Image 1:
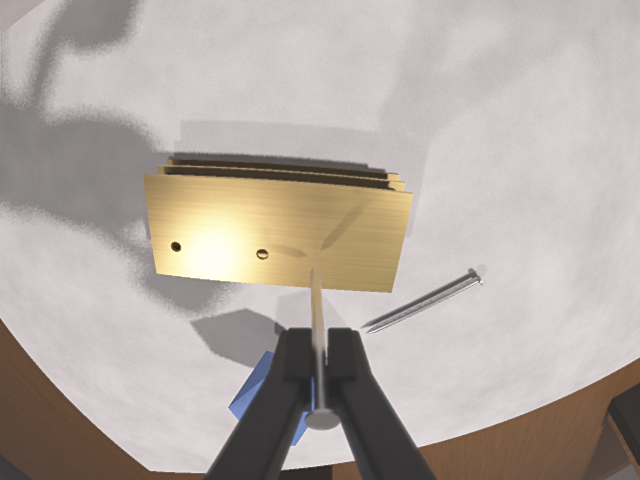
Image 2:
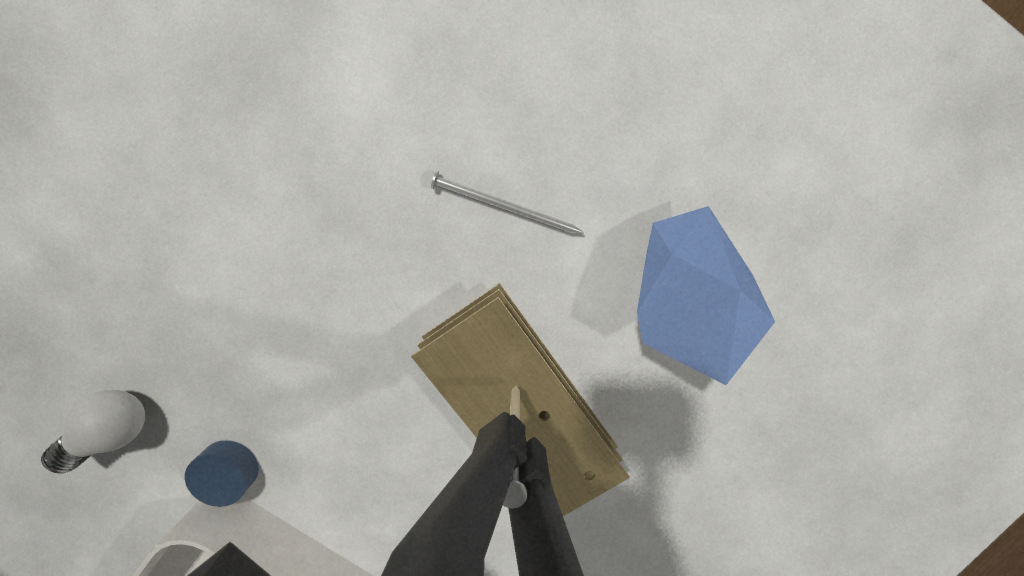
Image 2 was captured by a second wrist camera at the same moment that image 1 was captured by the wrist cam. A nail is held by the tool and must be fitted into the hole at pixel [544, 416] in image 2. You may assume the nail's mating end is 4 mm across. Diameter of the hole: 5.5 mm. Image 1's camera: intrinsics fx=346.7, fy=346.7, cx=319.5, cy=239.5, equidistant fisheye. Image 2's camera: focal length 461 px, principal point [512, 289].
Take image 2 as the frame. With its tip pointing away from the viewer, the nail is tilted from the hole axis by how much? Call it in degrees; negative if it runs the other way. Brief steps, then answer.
Tip at [515, 386]
50 mm back along its center line: [513, 447]
If it were straight, that would be at [517, 451]
The difference has a component of 3.7 px toward the viewer
At about 2.54 px/mm, that's 3.7 / 2.54 = 1.5 mm
Its back end leans asin(1.5 / 50) = 2° that way, so its tip points away from the viewer
Answer: 2
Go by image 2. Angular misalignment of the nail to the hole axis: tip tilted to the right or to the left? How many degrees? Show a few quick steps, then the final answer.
Tip at [515, 386]
50 mm back along its center line: [513, 447]
If it were straight, that would be at [517, 451]
The difference has a component of 3.1 px to the left
At about 2.88 px/mm, that's 3.1 / 2.88 = 1.1 mm
Its back end leans asin(1.1 / 50) = 1° that way, so its tip points to the right
Answer: 1 deg right
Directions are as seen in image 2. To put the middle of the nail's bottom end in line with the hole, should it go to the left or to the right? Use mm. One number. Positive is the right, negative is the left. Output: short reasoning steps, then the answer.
Tip at [515, 386], hole at [544, 416]
Gap along the axis ≈ 6.0 mm
Pushed straight in, it lands at [515, 380]
Its miss has a component of 25.5 px to the left
Scale that way ≈ 2.13 px/mm
Offset = 25.5 / 2.13 = 12.0 mm
Answer: 12.0
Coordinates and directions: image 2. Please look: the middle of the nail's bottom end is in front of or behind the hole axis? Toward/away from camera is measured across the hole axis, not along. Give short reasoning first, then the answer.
Image 2: tip at [515, 386], hole at [544, 416]
Image 1: tip at [314, 264], hole at [262, 254]
Let g be the gap along the axis, d the offset away from image 2's camera, and s the offset to the right in image 2
s ≈ -12.0 mm
In image 2 it looks -14.4 mm out along the axis: 0.5 g + 0.86 d + 0.05 s = -14.4
In image 1 it looks -1.9 mm out along the axis: 0.52 g - 0.24 d + 0.82 s = -1.9
Solving: g = 6.2 mm, d = -19.7 mm
Answer: in front
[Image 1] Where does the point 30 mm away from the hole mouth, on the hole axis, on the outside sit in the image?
[250, 295]
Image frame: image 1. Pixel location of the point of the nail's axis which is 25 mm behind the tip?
[316, 301]
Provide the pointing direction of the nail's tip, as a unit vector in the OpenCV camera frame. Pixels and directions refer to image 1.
[-0.04, -0.46, 0.89]
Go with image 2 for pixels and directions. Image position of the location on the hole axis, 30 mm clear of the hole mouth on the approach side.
[549, 453]
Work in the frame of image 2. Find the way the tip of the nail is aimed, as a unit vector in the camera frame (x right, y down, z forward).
[0.02, -0.22, 0.97]
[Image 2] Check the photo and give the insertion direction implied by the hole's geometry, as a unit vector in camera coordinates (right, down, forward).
[0.00, -0.25, 0.97]
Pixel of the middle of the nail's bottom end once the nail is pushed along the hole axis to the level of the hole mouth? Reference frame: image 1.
[315, 257]
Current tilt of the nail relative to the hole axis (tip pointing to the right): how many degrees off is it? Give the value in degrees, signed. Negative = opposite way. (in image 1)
-2
